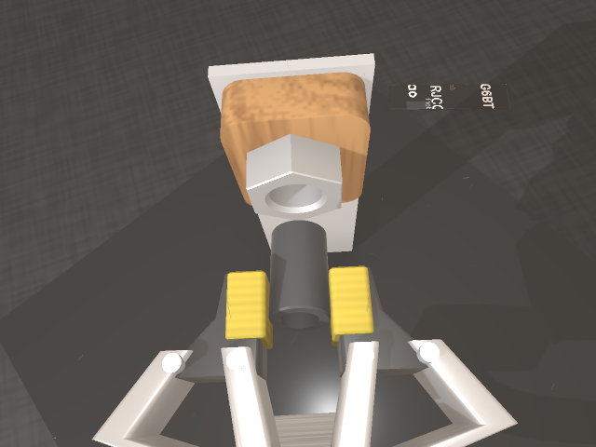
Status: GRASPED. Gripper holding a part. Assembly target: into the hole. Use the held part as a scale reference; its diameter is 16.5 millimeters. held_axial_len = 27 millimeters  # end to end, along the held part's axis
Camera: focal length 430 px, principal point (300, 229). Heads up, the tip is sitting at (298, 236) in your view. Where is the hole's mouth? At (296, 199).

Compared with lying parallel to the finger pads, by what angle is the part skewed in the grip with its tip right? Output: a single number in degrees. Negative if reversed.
1
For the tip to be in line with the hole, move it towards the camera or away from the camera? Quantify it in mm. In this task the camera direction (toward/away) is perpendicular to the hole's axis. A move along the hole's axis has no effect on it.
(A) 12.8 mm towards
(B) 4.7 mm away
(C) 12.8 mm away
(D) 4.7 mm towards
B
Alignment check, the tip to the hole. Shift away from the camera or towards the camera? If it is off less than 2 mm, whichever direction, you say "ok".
Away
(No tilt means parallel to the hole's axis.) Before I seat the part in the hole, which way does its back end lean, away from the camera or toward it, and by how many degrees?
Toward the camera, by 11 degrees.
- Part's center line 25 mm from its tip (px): (299, 313)
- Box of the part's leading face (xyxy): [271, 220, 326, 250]
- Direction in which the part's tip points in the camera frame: [-0.01, -0.82, 0.57]
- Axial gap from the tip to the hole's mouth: 14.8 mm
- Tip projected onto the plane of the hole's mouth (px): (297, 192)
